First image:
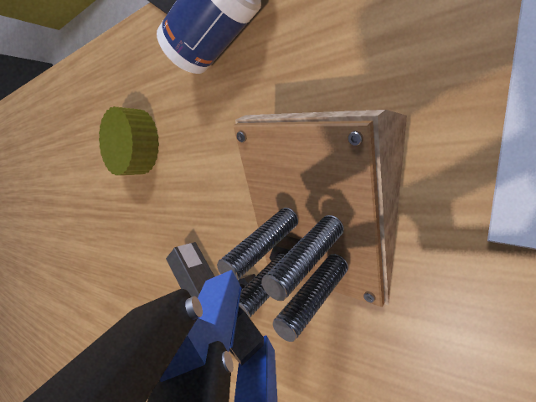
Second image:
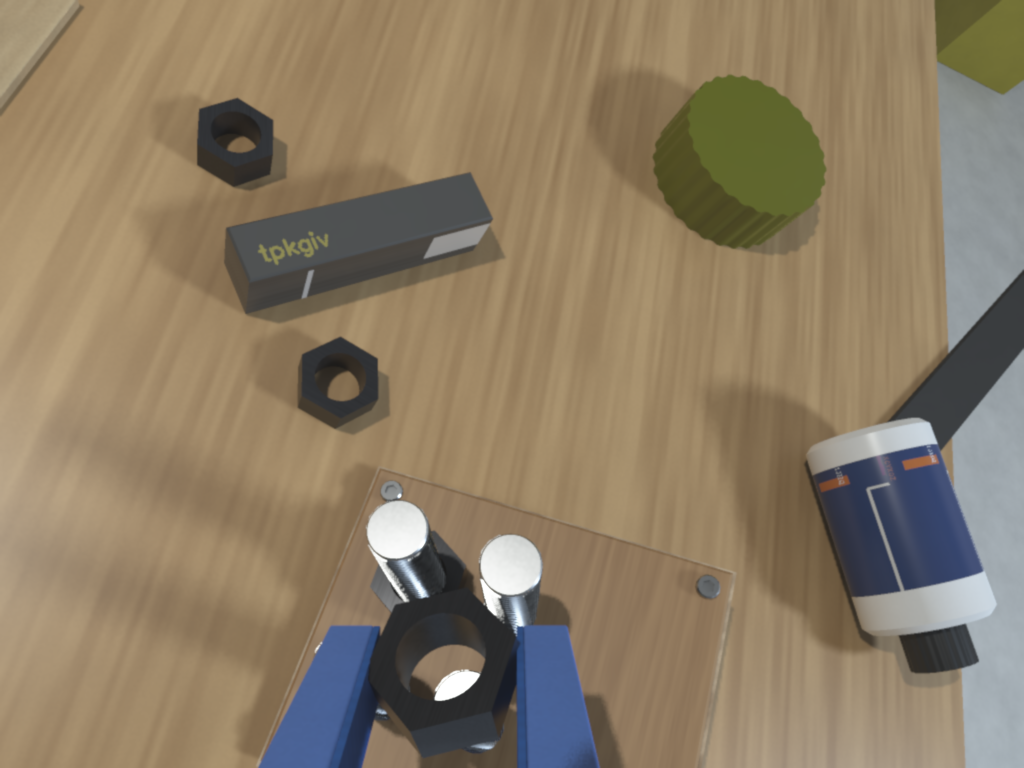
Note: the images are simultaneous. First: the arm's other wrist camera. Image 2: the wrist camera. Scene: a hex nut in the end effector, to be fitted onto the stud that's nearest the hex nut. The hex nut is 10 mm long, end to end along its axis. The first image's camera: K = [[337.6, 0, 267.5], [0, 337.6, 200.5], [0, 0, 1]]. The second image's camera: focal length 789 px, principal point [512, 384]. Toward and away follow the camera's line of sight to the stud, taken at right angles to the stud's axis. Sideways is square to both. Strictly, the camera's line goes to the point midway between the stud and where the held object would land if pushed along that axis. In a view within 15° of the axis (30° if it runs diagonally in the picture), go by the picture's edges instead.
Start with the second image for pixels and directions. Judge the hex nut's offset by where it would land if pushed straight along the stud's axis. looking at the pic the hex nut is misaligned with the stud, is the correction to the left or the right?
to the right

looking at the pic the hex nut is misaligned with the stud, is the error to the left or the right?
to the left

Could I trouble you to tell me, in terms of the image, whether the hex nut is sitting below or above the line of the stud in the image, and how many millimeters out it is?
Above, 1.7 mm

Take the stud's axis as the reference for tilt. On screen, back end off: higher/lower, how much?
Higher, 18°

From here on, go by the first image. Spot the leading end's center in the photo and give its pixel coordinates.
[245, 320]

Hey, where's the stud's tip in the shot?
[273, 289]

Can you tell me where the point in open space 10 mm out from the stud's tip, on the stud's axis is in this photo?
[256, 306]

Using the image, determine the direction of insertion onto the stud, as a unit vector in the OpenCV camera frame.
[0.60, -0.46, 0.66]

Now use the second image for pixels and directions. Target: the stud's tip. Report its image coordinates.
[466, 706]

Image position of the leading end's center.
[450, 685]

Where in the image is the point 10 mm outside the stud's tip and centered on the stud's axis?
[463, 700]

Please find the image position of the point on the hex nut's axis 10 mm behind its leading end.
[440, 655]

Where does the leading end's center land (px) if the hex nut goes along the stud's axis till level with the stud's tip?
[457, 695]

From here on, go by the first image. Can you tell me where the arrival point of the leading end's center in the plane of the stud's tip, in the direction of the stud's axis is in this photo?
[271, 292]

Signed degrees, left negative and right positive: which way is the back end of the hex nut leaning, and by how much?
-5°
